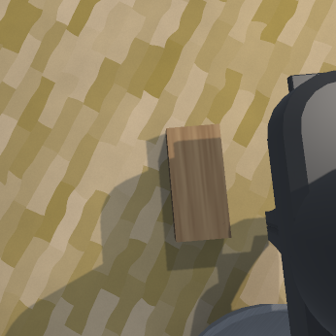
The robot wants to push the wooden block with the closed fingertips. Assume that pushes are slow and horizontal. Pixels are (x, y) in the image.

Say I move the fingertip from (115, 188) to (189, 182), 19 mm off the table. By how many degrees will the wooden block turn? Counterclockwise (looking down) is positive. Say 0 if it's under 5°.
0
